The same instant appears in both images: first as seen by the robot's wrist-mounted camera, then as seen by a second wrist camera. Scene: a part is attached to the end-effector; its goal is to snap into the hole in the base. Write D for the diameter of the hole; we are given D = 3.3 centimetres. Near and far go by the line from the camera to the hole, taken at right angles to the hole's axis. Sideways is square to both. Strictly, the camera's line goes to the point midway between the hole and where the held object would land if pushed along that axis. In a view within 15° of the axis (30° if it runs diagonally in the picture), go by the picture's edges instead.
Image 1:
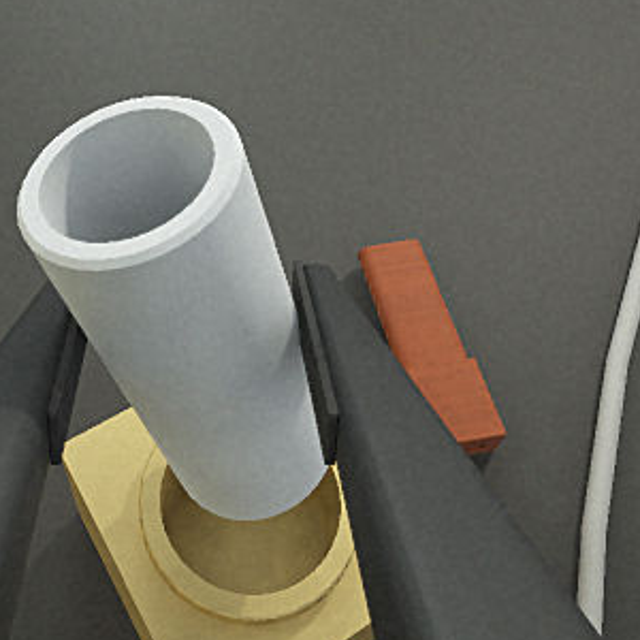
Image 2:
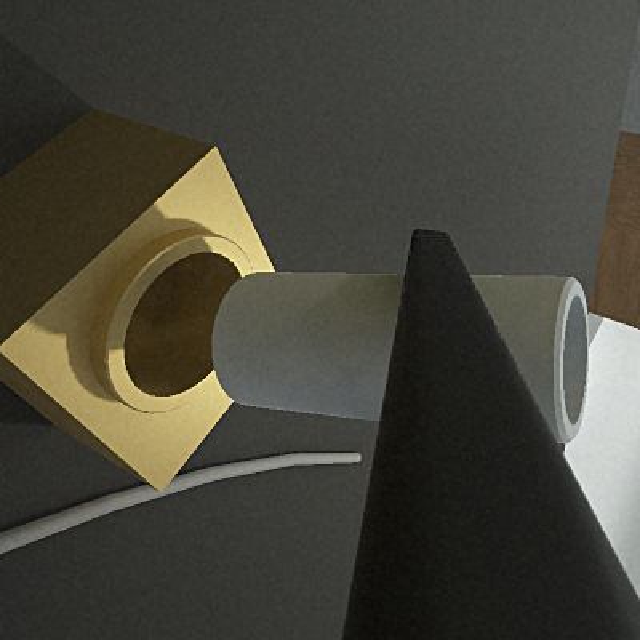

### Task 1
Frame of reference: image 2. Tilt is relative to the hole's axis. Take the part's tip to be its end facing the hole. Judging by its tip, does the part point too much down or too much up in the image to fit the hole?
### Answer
down

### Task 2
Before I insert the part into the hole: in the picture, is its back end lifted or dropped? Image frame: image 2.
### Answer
Lifted

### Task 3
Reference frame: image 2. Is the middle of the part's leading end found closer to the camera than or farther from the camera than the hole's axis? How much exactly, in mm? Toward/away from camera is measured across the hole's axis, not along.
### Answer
Farther, 4 mm

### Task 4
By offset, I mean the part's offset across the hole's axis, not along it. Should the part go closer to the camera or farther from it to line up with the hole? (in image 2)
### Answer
Closer
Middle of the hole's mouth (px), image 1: [250, 497]
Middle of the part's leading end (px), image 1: [252, 439]
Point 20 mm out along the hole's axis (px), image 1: [256, 457]
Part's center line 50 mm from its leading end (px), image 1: [167, 260]
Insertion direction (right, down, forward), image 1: [-0.01, 0.61, 0.79]
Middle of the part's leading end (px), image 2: [258, 338]
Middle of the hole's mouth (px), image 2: [190, 324]
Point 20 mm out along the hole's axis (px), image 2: [260, 358]
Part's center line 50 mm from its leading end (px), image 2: [481, 352]
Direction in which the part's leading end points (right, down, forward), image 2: [-0.91, 0.00, 0.40]
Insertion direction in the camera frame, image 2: [-0.86, -0.30, 0.41]
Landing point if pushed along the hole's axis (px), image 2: [208, 315]
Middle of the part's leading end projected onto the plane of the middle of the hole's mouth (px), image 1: [247, 469]
